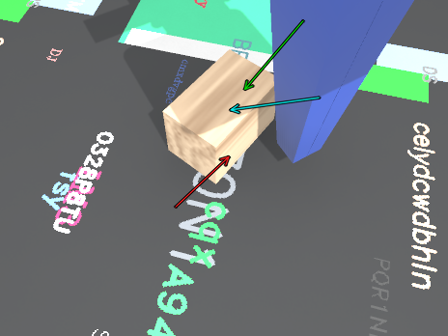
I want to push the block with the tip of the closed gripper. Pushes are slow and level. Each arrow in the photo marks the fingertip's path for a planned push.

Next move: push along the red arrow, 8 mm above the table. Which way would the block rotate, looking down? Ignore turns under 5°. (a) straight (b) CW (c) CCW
c
